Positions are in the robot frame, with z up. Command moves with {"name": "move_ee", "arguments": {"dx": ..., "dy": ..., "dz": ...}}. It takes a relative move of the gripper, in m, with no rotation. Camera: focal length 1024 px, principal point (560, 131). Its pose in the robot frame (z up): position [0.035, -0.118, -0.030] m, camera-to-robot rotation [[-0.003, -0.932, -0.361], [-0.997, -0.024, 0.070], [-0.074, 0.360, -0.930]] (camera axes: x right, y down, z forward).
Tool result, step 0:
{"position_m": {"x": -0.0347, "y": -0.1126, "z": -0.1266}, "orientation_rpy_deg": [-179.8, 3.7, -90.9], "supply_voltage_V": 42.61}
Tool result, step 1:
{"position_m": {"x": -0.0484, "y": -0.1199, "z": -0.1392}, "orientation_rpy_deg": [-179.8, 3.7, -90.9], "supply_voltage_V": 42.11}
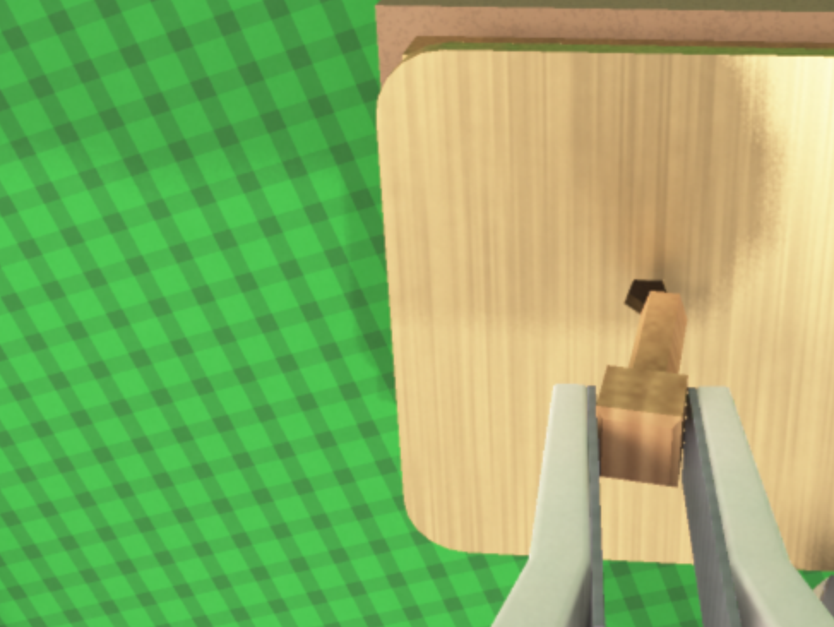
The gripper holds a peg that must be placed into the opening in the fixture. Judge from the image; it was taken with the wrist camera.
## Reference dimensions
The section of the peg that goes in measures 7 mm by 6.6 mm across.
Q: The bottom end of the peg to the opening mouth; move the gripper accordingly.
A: {"name": "move_ee", "arguments": {"dx": -0.0011, "dy": 0.0024, "dz": -0.0052}}
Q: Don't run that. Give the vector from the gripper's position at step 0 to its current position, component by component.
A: {"x": -0.0137, "y": -0.0073, "z": -0.0126}
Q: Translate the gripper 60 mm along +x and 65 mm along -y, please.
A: {"name": "move_ee", "arguments": {"dx": 0.0600, "dy": -0.0650, "dz": 0.0000}}
